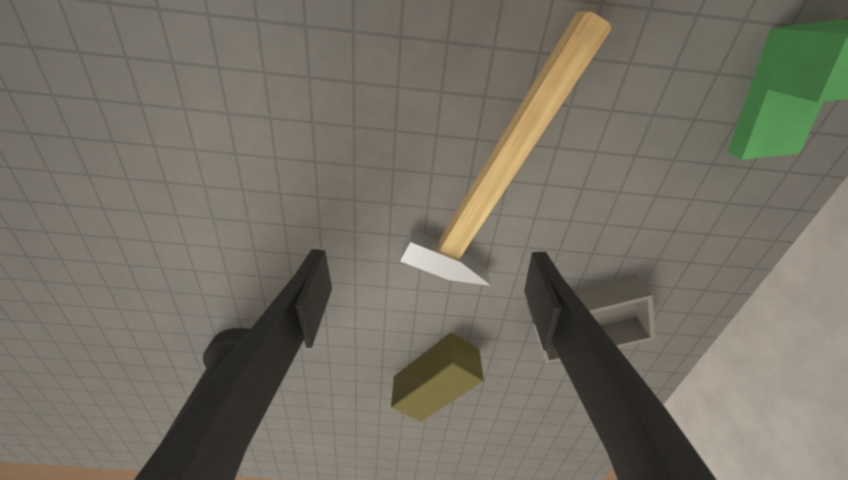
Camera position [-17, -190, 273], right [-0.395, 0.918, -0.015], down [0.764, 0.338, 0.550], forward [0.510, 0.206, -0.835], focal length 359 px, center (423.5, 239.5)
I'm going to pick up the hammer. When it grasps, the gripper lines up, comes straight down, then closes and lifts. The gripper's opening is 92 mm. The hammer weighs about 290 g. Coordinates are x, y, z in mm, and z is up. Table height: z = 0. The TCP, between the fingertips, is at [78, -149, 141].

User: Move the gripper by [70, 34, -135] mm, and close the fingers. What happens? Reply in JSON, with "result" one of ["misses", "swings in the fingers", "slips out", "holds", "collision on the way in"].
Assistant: {"result": "holds"}

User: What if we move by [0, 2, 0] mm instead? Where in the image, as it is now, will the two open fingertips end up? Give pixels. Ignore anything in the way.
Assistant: [333, 271] and [531, 273]

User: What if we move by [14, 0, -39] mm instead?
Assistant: [338, 245] and [499, 246]

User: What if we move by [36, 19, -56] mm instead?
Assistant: [363, 265] and [504, 267]

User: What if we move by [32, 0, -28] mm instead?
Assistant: [326, 279] and [486, 280]

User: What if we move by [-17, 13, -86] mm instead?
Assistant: [387, 175] and [529, 176]

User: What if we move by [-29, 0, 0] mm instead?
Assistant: [347, 219] and [565, 221]

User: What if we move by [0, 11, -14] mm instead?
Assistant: [357, 259] and [540, 261]

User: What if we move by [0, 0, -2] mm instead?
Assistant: [330, 267] and [526, 269]
